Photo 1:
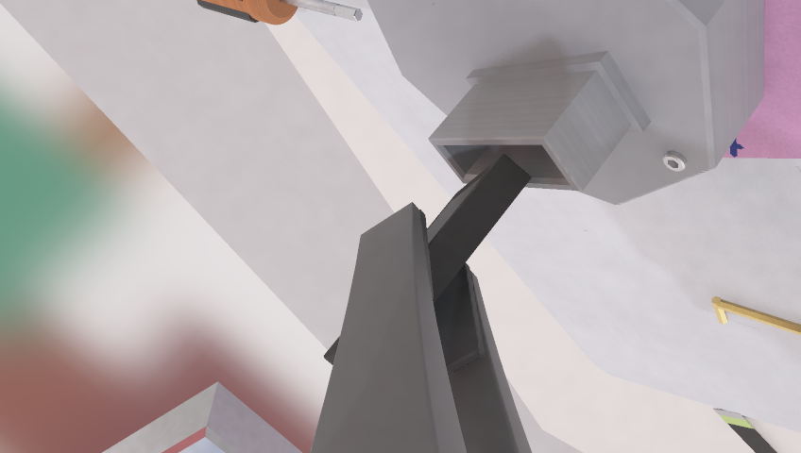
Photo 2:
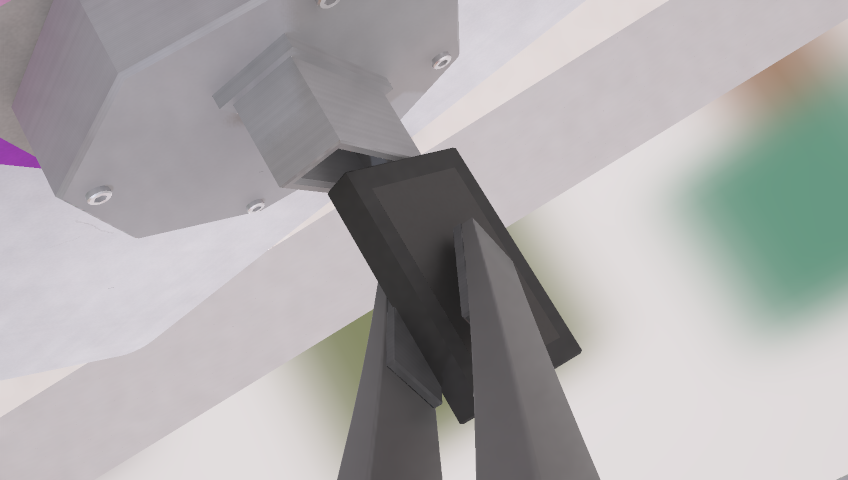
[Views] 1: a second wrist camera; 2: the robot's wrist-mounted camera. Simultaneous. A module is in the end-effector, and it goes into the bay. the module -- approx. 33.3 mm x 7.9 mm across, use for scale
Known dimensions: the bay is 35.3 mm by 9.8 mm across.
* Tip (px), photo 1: (491, 184)
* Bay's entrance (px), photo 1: (498, 163)
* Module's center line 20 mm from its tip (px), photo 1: (440, 248)
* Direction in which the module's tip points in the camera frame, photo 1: [0.61, -0.73, 0.31]
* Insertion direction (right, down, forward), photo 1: [0.61, -0.73, 0.31]
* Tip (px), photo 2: (394, 168)
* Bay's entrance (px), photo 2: (360, 173)
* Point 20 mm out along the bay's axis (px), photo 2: (407, 254)
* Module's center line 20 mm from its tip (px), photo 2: (441, 246)
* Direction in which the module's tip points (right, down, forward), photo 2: [-0.50, -0.84, 0.21]
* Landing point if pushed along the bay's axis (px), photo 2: (390, 161)
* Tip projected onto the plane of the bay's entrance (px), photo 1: (495, 179)
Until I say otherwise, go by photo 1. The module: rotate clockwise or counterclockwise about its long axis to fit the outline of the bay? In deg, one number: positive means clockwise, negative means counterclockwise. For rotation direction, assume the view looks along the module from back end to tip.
+24.9
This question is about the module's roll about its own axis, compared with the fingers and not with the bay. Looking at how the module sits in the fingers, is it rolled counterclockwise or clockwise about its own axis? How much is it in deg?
Counterclockwise, 24.9°
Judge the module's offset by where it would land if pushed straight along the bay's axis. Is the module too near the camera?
No
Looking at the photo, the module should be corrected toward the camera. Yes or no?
Yes
